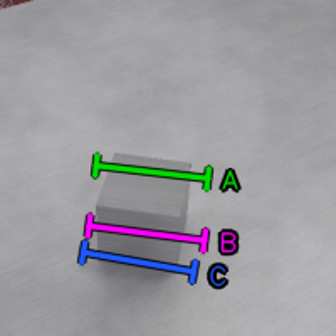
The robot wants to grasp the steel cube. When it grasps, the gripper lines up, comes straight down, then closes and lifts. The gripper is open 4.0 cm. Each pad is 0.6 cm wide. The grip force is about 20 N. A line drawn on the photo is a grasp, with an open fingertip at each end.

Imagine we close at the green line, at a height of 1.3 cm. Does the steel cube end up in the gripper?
No
